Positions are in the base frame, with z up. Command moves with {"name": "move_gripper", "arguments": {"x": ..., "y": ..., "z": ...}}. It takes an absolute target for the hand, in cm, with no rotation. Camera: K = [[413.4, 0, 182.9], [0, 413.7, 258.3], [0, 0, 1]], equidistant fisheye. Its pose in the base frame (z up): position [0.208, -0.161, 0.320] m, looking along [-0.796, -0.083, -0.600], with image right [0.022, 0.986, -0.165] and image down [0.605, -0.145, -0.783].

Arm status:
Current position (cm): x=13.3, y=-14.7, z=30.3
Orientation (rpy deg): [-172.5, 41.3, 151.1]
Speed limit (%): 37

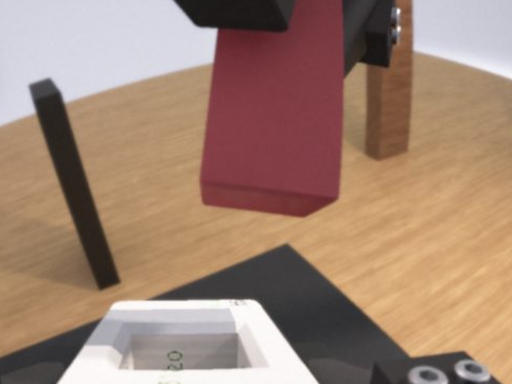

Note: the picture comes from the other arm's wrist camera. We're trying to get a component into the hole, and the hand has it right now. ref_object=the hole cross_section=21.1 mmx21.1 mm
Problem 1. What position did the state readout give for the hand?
x=13.3, y=-14.7, z=30.3
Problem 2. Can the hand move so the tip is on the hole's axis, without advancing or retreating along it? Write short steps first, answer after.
Now at x=13.3, y=-14.7, z=30.3
Move by x=0.0, y=-1.3, z=0.2
x: 13.3 + 0.0 = 13.3
y: -14.7 - 1.3 = -16.0
z: 30.3 + 0.2 = 30.5
Final answer: {"name": "move_gripper", "arguments": {"x": 13.3, "y": -16.0, "z": 30.5}}
